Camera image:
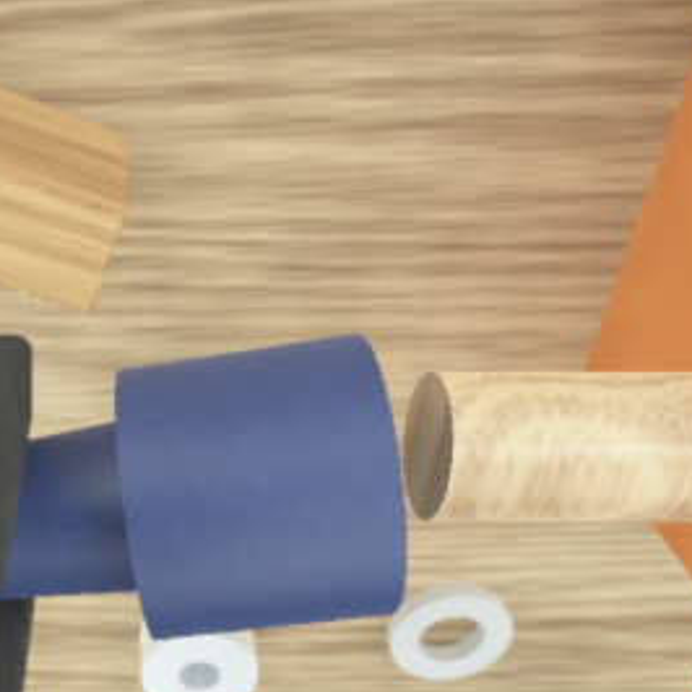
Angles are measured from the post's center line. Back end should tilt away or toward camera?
toward

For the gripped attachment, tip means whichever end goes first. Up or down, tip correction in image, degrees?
Down 8°

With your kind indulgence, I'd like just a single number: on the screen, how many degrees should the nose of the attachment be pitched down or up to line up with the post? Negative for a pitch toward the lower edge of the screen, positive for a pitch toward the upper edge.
-8°

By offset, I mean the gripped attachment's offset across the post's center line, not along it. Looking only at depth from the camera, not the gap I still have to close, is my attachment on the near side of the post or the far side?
It's on the near side.

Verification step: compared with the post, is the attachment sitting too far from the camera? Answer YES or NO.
NO

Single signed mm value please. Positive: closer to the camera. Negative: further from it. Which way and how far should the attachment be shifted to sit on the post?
-4

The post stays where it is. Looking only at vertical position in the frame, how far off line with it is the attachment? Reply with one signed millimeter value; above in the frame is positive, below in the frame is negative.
-3 mm

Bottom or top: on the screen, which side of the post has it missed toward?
bottom
